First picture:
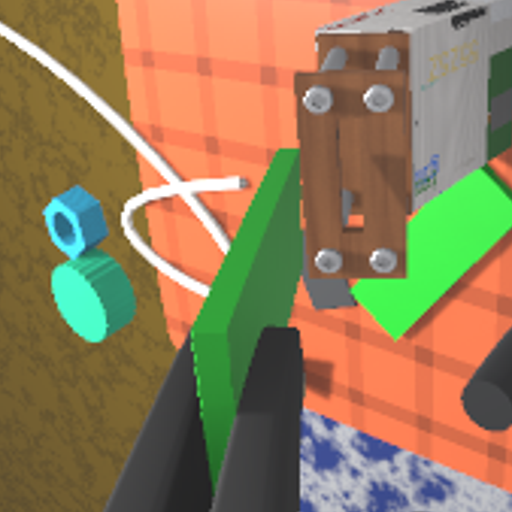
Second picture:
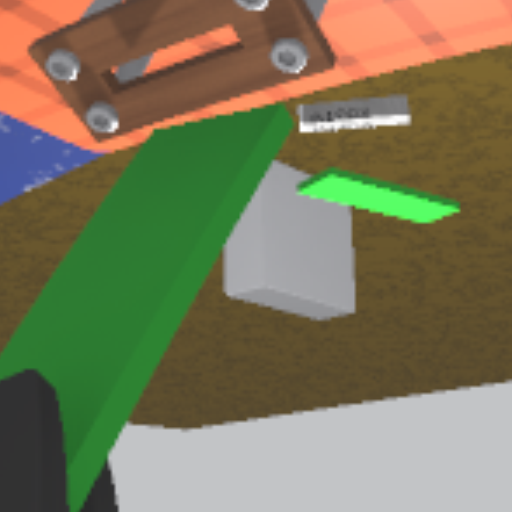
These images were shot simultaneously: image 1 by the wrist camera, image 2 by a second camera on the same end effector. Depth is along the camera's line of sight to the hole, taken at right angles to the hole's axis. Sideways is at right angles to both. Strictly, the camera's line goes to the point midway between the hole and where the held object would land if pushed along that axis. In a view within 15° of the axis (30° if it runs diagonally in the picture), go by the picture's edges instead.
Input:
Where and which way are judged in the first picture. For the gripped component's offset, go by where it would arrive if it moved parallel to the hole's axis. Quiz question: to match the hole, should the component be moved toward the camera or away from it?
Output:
Toward it
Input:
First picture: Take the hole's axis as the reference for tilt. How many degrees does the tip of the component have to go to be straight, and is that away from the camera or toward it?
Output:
7.0°, toward the camera
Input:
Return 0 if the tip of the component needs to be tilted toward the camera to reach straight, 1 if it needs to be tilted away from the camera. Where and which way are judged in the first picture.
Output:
0
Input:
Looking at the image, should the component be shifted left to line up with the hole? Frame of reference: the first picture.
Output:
No
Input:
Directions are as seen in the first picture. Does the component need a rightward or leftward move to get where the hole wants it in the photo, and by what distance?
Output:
Rightward, 11 mm
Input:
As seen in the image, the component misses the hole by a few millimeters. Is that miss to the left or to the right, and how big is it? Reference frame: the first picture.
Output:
To the left, 11 mm
